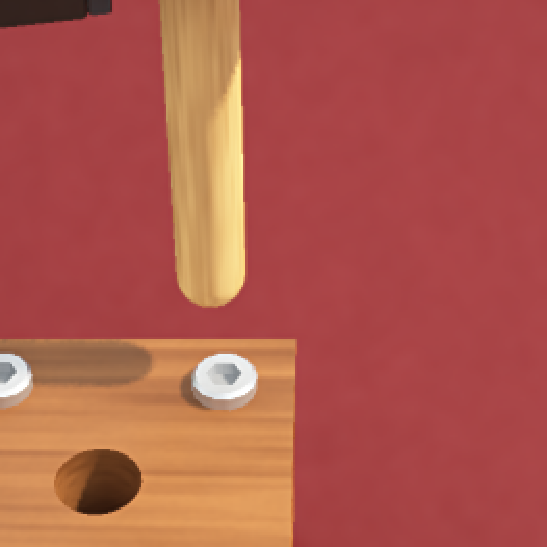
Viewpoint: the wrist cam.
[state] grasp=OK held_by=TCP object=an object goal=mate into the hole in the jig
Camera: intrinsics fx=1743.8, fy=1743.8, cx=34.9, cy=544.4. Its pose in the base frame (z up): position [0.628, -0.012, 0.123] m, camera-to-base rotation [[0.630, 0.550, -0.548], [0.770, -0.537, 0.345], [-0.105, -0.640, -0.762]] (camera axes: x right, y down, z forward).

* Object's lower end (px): [211, 297]
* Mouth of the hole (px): [98, 481]
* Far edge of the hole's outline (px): [96, 449]
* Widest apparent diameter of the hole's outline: 88 px
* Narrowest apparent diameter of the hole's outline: 65 px
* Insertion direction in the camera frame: [0.10, 0.64, 0.76]
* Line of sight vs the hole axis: 42°
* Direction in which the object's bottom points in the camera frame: [0.11, 0.64, 0.76]
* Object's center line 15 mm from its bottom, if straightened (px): [205, 138]
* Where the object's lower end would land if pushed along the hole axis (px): [214, 365]
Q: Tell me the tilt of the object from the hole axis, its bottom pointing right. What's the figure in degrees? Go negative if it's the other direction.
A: 0
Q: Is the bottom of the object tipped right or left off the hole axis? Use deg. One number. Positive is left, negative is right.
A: 0
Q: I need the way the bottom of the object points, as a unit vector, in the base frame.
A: [0.00, 0.00, -1.00]
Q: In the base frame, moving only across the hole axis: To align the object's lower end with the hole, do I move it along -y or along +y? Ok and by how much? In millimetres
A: -y, 14.8 mm
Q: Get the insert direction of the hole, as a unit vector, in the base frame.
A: [0.00, 0.00, -1.00]
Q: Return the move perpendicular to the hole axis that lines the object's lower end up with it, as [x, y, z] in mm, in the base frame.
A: [2.9, -14.8, 0.0]
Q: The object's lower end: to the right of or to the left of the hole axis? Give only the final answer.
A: Right
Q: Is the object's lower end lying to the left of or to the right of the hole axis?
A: Right
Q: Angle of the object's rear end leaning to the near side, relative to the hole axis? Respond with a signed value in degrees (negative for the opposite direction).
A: 0
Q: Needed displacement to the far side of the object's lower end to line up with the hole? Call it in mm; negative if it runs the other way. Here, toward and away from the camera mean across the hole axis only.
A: -11.5
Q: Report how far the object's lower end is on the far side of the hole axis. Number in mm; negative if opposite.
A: 11.5
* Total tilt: 0°
